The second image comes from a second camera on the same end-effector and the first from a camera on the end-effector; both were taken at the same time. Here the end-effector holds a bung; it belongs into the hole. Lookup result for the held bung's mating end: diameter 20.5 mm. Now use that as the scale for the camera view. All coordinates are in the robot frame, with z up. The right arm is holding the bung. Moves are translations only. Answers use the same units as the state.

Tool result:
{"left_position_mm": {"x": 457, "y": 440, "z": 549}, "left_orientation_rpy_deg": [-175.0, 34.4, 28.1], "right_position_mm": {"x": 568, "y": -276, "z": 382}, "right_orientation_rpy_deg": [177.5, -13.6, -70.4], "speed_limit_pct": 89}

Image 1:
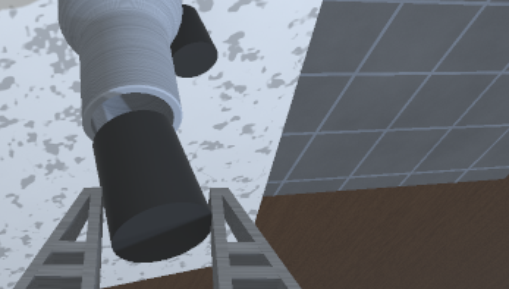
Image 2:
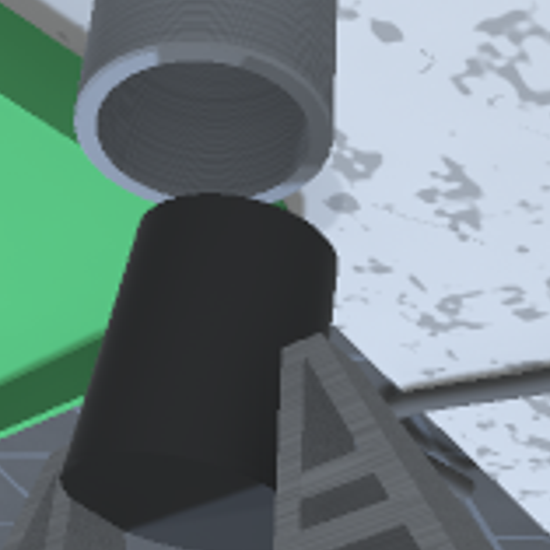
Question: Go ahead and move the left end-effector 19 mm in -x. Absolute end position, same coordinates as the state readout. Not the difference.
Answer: {"x": 438, "y": 440, "z": 549}
